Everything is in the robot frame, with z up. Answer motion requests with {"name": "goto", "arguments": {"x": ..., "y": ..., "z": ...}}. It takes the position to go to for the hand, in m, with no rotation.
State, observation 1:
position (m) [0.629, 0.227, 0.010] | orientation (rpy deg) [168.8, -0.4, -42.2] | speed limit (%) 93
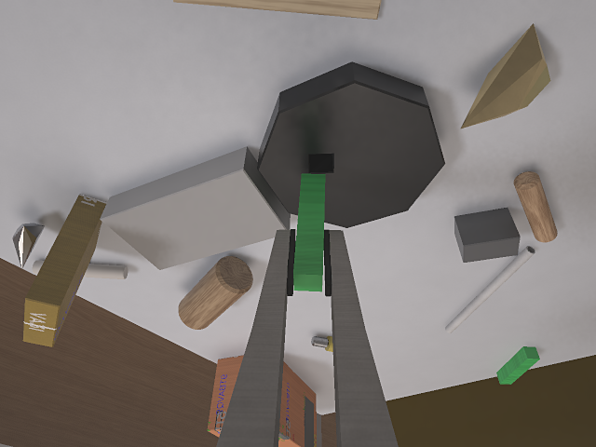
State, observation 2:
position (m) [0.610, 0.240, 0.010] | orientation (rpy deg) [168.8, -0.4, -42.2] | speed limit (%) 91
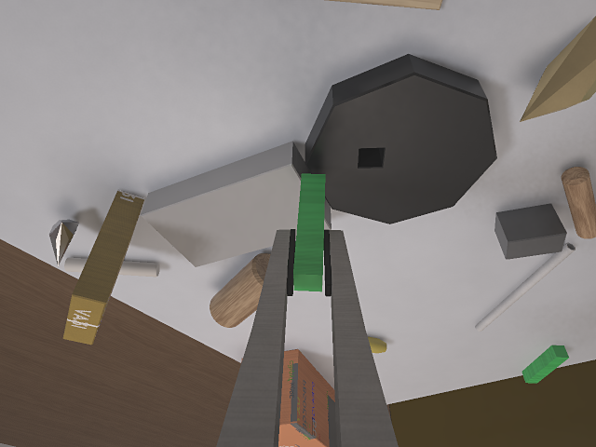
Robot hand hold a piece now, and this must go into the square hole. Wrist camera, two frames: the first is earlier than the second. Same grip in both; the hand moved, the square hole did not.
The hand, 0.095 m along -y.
{"name": "goto", "arguments": {"x": 0.610, "y": 0.145, "z": 0.010}}
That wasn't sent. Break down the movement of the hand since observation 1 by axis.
[-0.019, 0.013, 0.000]
